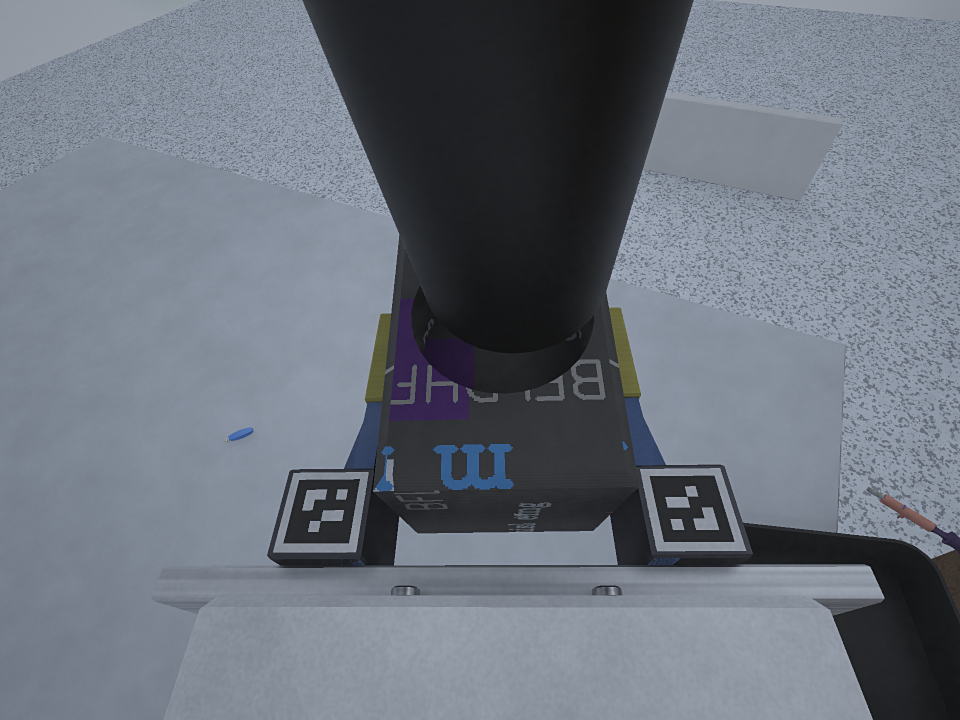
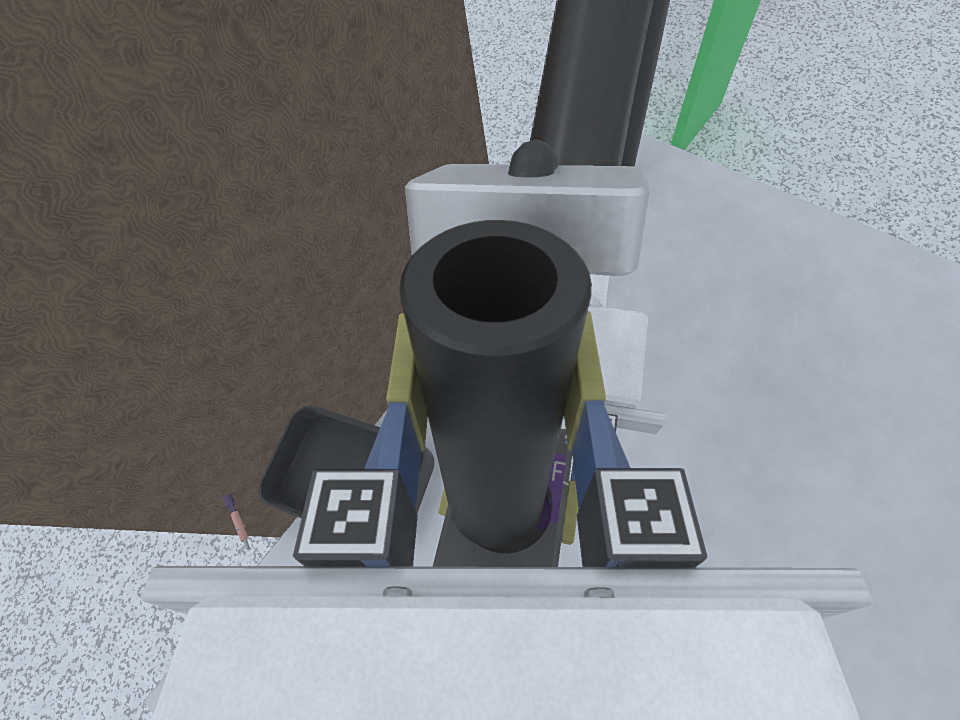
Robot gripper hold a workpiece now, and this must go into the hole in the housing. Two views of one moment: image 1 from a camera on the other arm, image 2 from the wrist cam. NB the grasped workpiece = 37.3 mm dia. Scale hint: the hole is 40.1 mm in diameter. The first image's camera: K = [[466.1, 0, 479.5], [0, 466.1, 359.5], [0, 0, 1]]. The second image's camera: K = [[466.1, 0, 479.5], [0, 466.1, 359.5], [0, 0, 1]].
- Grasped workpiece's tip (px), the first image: (513, 267)
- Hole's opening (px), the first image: (501, 310)
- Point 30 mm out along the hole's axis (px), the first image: (500, 205)
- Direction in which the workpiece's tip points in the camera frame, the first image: [0.10, 0.37, 0.92]
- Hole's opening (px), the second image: (504, 502)
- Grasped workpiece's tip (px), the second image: (495, 499)
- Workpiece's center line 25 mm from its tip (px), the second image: (495, 474)
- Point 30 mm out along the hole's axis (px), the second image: (499, 482)
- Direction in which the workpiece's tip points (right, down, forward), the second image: [0.03, 0.60, 0.80]
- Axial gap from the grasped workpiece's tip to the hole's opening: 11.6 mm
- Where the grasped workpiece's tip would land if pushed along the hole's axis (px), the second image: (497, 506)
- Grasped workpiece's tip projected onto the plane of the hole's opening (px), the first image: (513, 301)

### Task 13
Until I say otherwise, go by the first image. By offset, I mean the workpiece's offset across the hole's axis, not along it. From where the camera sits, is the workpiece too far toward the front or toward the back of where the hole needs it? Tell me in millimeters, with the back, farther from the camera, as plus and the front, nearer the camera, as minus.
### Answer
+2.4 mm

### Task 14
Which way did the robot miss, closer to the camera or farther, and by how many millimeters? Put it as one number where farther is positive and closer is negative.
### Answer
+2.4 mm

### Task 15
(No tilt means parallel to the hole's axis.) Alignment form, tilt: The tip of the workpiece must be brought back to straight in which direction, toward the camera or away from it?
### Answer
The tip must be brought back 7° toward the camera.

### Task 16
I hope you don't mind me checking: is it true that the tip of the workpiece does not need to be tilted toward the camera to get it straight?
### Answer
No

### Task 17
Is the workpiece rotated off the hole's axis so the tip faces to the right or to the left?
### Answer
Right

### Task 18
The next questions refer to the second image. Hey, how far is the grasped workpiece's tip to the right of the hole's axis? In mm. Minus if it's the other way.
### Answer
-3.0

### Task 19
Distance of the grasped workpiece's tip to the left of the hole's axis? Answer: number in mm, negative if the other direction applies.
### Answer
3.0
